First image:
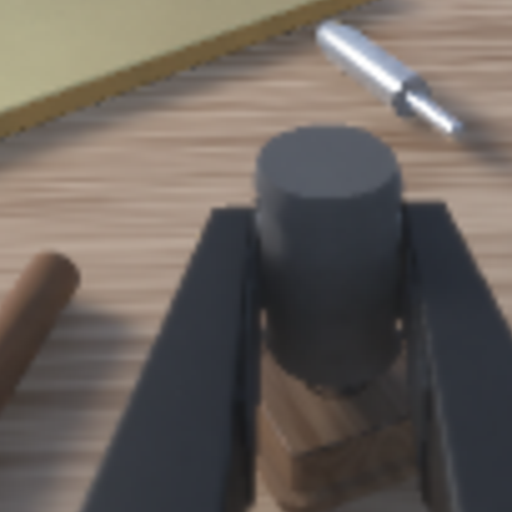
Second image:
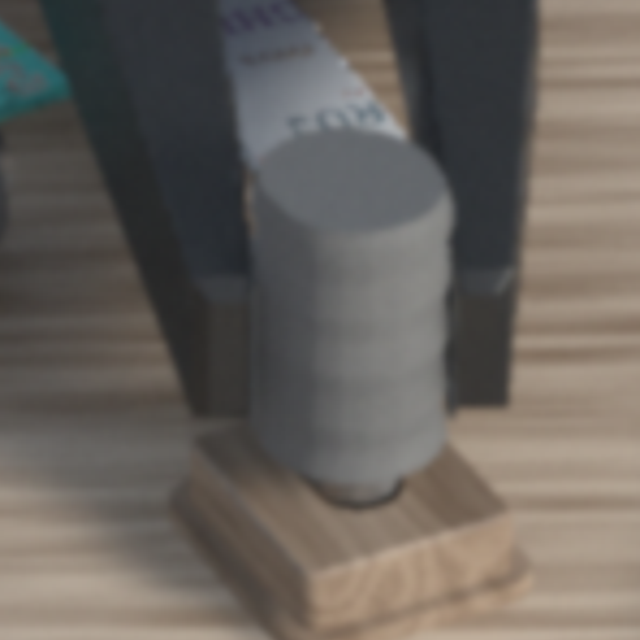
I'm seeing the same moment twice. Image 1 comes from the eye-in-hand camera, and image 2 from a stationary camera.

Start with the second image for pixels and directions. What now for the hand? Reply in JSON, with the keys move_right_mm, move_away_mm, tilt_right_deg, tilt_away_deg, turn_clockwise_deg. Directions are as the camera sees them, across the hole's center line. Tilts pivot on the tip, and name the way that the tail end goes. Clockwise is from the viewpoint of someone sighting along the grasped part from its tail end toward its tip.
{"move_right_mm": 0.2, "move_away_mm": -0.2, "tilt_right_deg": 0, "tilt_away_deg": 0, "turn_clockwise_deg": 0}

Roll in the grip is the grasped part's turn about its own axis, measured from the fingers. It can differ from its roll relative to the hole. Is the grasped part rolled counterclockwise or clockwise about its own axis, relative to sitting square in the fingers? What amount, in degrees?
24° counterclockwise
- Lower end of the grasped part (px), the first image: [333, 370]
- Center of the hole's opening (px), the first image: [332, 369]
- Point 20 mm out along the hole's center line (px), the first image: [328, 250]
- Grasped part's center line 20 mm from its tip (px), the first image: [329, 250]
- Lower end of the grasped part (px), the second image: [347, 472]
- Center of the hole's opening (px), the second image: [349, 474]
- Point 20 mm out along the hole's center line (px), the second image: [352, 302]
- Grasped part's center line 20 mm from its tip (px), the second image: [349, 299]
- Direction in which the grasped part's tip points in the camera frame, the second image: [-0.04, 0.83, 0.55]
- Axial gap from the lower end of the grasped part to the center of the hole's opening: 0 mm
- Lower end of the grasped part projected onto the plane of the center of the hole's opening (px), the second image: [347, 473]
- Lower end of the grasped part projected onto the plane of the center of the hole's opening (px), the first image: [333, 371]
